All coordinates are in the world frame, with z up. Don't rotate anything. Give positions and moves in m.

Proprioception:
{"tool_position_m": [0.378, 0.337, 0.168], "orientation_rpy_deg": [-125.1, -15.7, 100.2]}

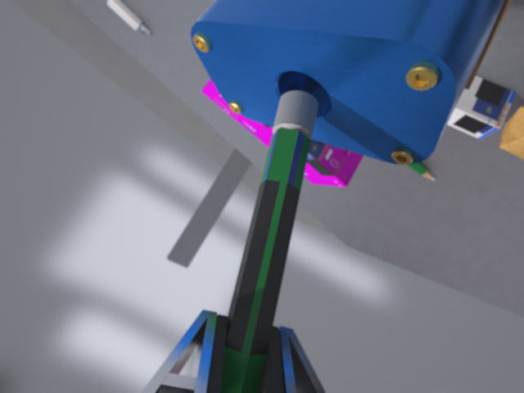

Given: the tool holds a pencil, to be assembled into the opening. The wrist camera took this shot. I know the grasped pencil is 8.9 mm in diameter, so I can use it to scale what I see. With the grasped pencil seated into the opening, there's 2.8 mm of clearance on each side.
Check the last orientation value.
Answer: [-125.1, -15.7, 100.2]
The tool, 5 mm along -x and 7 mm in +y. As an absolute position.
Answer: [0.373, 0.344, 0.168]
